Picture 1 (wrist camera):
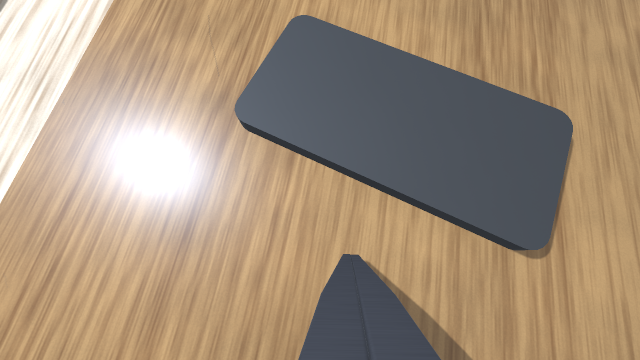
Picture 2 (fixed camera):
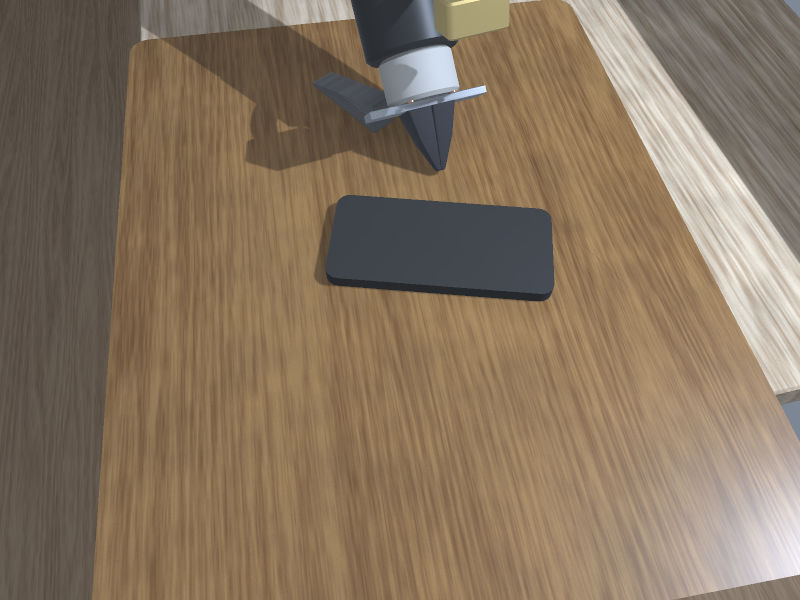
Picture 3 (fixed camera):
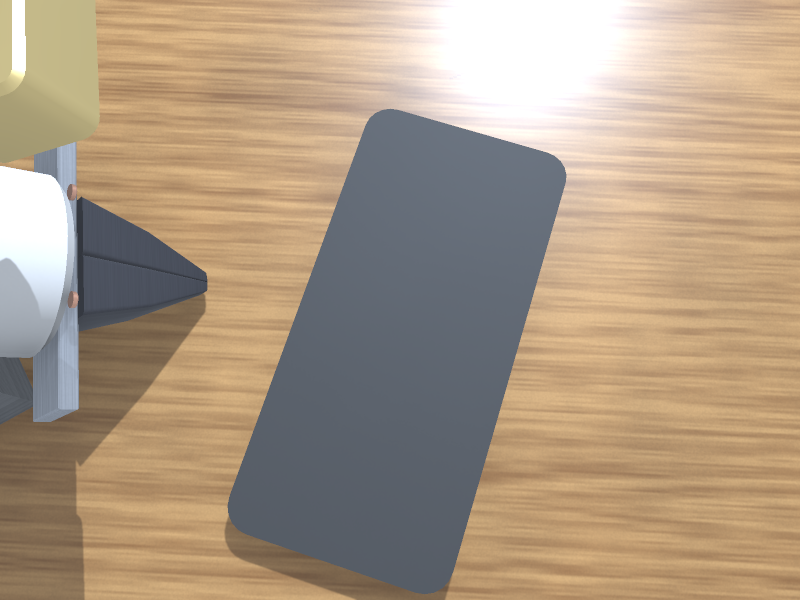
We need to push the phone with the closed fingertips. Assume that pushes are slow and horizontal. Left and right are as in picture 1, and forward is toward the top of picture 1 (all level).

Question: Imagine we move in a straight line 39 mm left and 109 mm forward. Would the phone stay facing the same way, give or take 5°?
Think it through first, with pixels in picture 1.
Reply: The push goes from [349, 257] to [275, 61].
In picture 1, it goes mostly up.
The center of mass is at [399, 120].
The push's line passes left of the center of mass.
Pushing up, left of the center of mass, turns it clockwise.
Answer: No.

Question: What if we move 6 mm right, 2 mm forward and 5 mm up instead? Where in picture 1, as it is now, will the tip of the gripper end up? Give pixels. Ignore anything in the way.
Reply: [364, 253]

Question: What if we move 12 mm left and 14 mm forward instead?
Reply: [323, 226]

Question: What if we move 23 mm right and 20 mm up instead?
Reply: [418, 258]
